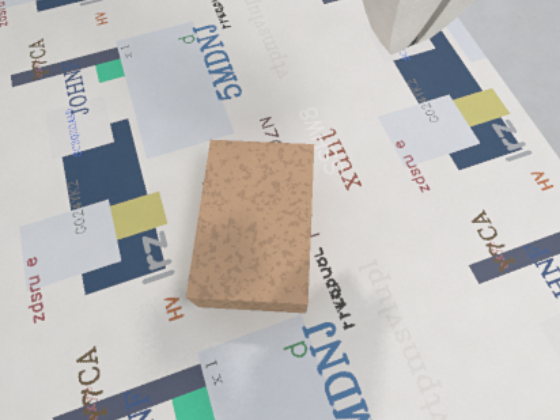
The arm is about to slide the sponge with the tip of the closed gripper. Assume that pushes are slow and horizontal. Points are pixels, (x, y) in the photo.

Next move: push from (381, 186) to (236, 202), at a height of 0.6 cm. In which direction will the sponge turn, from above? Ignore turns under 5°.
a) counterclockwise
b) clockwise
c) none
a

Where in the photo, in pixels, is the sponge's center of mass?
(257, 224)

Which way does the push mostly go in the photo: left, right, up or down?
left
